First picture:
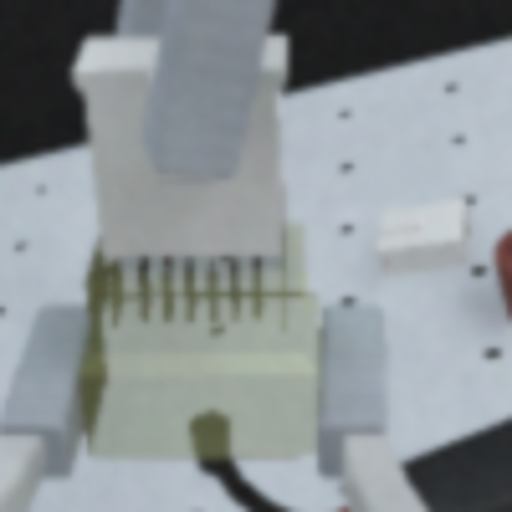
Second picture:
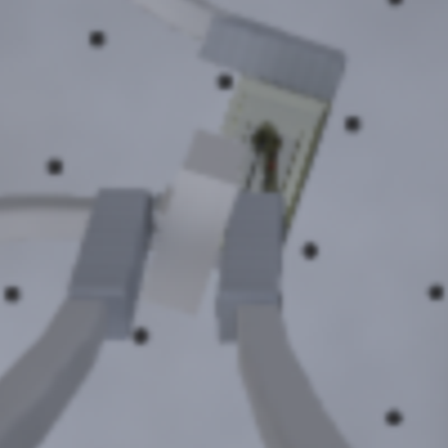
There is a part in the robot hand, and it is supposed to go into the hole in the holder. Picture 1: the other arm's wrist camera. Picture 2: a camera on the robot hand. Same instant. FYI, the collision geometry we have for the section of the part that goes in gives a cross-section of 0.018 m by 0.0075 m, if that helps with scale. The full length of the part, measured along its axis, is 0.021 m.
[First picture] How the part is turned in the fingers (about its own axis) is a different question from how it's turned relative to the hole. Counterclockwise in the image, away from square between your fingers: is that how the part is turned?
No
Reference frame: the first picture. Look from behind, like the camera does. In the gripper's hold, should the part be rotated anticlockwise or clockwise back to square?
It should be rotated anticlockwise by 17 degrees.
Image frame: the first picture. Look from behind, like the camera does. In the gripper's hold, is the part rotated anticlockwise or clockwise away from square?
It's rotated clockwise by 17 degrees.
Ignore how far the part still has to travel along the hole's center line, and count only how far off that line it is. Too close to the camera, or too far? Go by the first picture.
Too close.
